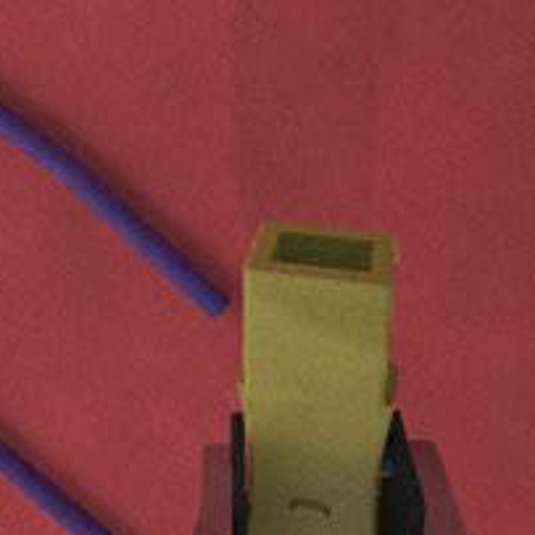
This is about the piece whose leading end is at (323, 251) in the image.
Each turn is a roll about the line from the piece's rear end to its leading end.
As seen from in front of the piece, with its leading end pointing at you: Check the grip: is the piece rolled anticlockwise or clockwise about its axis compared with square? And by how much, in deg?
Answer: clockwise, 13 degrees

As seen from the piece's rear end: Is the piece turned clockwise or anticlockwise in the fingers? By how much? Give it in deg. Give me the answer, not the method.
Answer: anticlockwise, 13 degrees
